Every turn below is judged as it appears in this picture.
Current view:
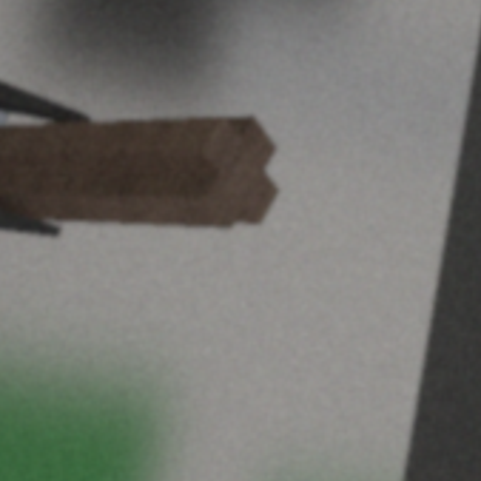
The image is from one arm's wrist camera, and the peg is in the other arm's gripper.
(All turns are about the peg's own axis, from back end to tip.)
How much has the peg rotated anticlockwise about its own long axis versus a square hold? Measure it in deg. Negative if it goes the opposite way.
-24
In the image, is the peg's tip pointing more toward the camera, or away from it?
Toward
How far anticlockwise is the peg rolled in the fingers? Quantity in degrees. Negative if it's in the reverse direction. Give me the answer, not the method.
-24
